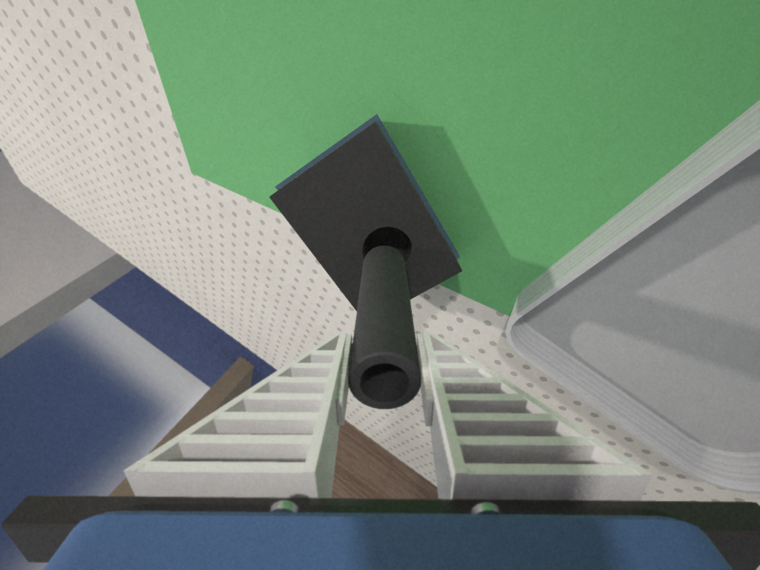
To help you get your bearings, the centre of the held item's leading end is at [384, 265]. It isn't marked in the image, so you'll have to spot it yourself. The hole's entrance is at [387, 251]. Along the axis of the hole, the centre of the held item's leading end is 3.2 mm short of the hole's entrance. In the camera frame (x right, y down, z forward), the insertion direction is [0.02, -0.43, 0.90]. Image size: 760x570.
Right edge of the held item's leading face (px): [405, 265]
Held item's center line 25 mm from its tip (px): [384, 286]
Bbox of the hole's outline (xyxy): [362, 226, 412, 274]
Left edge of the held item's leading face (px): [363, 265]
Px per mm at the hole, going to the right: 2.0
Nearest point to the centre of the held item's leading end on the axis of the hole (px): [387, 253]
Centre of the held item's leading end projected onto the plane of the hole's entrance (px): [384, 263]

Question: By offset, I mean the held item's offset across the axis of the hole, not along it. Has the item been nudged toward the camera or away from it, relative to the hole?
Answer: Away from it

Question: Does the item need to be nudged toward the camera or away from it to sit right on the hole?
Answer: Toward it

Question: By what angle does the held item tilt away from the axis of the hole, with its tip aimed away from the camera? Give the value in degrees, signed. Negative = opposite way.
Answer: 0

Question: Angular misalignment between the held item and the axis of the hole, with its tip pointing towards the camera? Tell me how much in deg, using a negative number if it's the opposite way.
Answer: 0
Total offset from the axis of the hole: 6.8 mm
